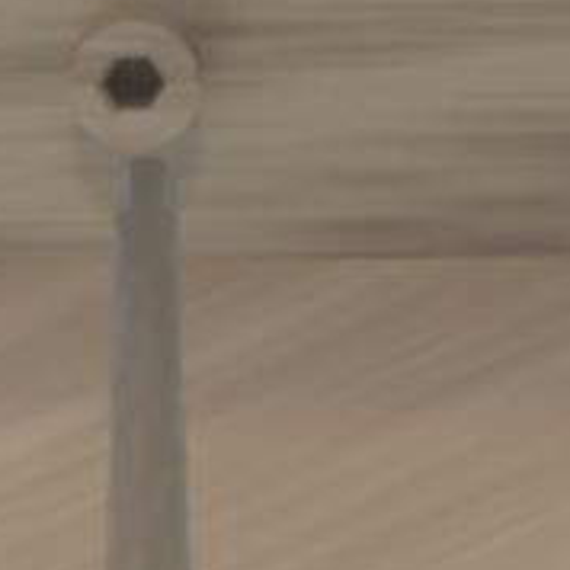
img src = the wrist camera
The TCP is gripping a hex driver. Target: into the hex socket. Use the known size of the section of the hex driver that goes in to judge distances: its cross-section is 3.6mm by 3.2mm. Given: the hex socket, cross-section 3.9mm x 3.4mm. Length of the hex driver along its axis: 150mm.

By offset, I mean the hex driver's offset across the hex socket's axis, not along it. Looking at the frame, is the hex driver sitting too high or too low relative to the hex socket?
Too low
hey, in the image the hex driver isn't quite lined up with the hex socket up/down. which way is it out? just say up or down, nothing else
down
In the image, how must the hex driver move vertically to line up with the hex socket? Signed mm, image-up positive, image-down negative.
+3.7 mm
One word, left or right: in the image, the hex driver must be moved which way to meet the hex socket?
left
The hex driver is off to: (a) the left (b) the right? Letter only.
b
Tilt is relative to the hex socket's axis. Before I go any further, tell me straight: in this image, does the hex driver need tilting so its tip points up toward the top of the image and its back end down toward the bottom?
No
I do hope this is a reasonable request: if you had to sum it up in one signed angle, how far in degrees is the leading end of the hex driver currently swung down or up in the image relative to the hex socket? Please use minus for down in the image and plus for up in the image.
+2°
